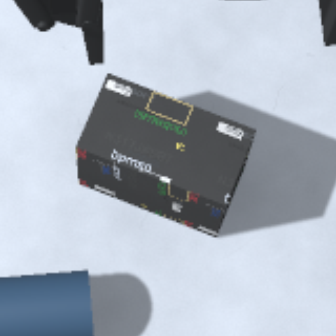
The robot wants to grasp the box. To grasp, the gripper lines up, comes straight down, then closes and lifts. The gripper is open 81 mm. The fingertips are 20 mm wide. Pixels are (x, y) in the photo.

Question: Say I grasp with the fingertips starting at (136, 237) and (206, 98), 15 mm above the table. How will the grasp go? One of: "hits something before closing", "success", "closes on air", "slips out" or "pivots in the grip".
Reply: success
